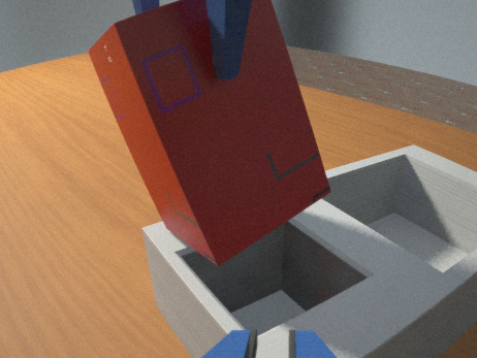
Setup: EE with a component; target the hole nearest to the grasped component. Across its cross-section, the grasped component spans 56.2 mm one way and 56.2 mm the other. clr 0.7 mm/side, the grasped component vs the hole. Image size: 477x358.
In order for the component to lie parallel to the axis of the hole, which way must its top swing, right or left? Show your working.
Bottom at (242, 211)
50 mm back along its center line: (200, 104)
If it were straight, that would be at (242, 99)
The difference has a component of 43.0 px left
At about 2.55 px/mm, that's 43.0 / 2.55 = 16.9 mm
Its top leans asin(16.9 / 50) = 20° that way, so its bottom points right
Answer: Right
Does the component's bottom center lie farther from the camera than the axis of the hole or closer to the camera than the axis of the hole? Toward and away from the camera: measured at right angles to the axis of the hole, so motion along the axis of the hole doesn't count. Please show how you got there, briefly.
Bottom at (242, 211), hole at (271, 264)
Gap along the axis ≈ 15.0 mm
Pushed straight in, it lands at (243, 240)
Its miss has a component of 23.9 px farther from the camera
Scale that way ≈ 1.34 px/mm
Offset = 23.9 / 1.34 = 17.8 mm
Answer: Farther
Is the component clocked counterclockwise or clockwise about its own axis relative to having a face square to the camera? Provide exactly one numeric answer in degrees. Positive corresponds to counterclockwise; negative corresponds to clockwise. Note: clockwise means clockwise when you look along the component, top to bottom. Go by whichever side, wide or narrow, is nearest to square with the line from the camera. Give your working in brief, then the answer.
Across its bottom, its midline runs from (188, 245) to (291, 181)
Square to the camera, that would run from (183, 236) to (301, 187)
So it's rolled about 22° counterclockwise
Answer: 22
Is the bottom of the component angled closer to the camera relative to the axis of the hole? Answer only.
Yes
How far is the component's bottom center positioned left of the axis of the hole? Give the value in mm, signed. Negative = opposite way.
12.5
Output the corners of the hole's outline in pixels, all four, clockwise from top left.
(180, 252), (284, 215), (368, 274), (253, 334)
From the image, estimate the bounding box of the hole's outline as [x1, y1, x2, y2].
[180, 215, 368, 334]
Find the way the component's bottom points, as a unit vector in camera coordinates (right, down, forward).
[0.30, 0.85, 0.43]
